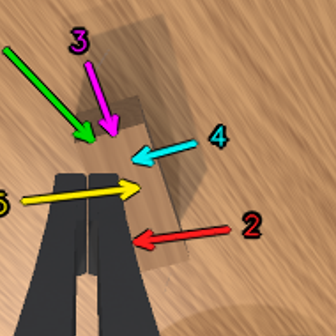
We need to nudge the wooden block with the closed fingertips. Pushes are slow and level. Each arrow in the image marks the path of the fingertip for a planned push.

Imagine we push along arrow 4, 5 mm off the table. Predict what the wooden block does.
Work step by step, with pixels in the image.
The push goes from [194, 143] to [135, 159].
In the image, it goes mostly left.
The center of mass is at [133, 187]. Projected to the push's height, it's at [132, 177].
The push's line passes above the center of mass.
Pushing left, above the center of mass, turns it counterclockwise.
Answer: It slides, and turns counterclockwise by about 15° (seen from above).
